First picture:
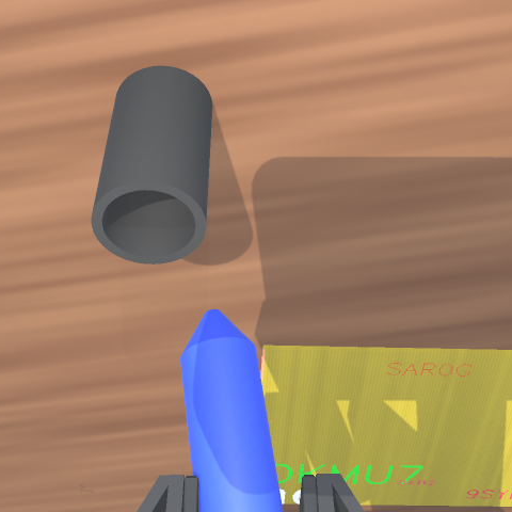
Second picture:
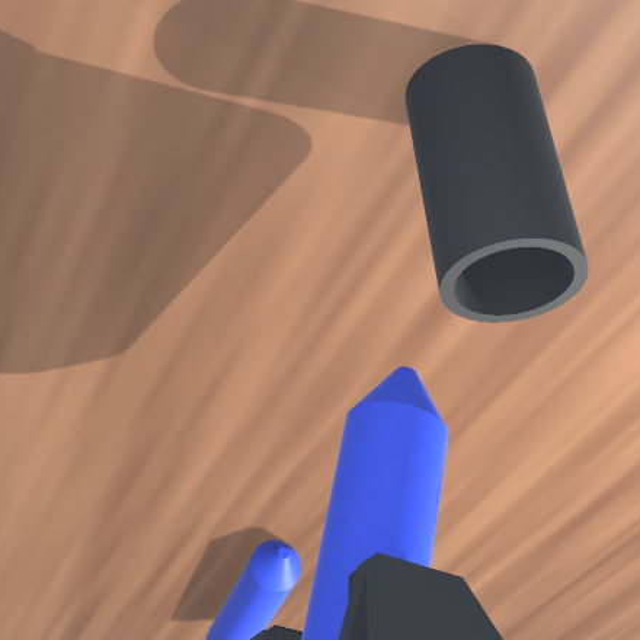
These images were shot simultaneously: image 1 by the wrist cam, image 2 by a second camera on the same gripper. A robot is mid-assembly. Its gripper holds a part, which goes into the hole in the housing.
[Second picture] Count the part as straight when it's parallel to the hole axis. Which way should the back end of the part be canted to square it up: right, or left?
It should be canted right.
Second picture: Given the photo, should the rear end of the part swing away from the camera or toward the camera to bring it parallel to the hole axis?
Away
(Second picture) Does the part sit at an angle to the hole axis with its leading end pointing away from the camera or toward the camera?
Away
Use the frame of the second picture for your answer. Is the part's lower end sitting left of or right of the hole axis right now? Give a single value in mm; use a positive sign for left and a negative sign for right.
11
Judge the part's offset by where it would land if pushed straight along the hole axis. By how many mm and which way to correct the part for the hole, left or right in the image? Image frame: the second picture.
11 mm right
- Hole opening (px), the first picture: [148, 224]
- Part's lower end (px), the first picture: [212, 312]
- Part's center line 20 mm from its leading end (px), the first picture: [235, 479]
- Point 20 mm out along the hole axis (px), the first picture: [132, 358]
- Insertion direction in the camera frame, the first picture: [-0.01, -0.60, 0.80]
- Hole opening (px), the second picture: [513, 282]
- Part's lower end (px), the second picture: [406, 372]
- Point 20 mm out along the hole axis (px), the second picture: [560, 484]
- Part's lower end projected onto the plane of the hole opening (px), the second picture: [396, 305]
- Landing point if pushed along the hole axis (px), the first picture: [214, 269]
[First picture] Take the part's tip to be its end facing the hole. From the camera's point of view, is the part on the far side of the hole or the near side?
The far side
